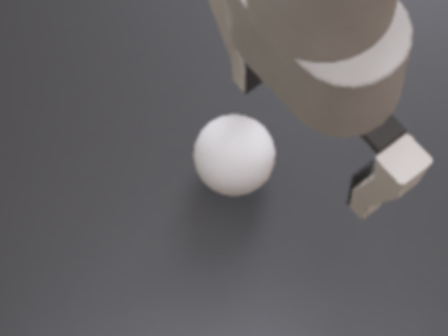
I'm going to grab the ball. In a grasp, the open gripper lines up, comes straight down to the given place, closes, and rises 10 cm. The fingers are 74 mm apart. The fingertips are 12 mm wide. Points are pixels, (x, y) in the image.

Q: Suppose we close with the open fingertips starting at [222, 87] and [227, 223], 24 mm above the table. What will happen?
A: It's held firmly, and lifts cleanly.
